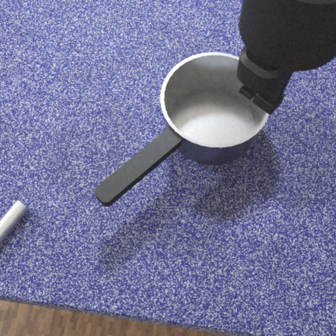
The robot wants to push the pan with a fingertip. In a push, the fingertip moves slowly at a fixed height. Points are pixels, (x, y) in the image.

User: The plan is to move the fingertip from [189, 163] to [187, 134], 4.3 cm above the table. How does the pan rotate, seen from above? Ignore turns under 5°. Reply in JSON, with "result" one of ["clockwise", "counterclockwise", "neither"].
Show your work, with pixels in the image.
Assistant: In the image, it goes mostly up.
The center of mass is at [209, 118]. Projected to the push's height, it's at [210, 110].
The push's line passes left of the center of mass.
Pushing up, left of the center of mass, turns it clockwise.
Answer: {"result": "clockwise"}
